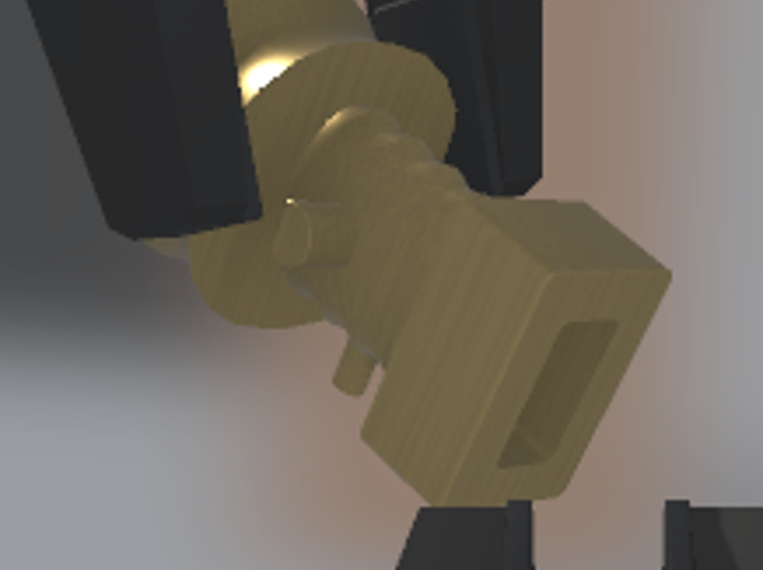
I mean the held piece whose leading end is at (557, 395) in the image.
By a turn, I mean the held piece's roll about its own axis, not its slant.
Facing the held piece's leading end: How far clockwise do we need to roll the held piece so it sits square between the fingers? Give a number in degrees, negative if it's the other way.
-6

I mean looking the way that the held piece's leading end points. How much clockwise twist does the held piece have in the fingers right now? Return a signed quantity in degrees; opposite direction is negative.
-6

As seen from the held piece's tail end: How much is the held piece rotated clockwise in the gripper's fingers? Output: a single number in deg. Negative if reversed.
-6
